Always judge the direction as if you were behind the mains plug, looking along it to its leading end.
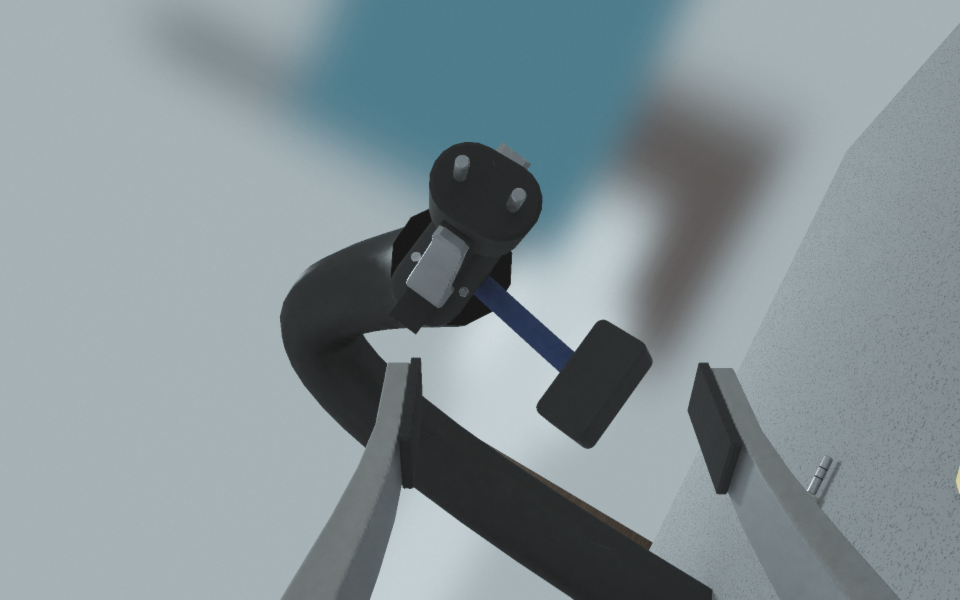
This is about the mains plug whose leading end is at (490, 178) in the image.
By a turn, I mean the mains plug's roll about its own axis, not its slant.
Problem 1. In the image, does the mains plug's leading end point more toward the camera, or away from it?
Toward
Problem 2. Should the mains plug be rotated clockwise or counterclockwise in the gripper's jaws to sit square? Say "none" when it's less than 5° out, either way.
Counterclockwise
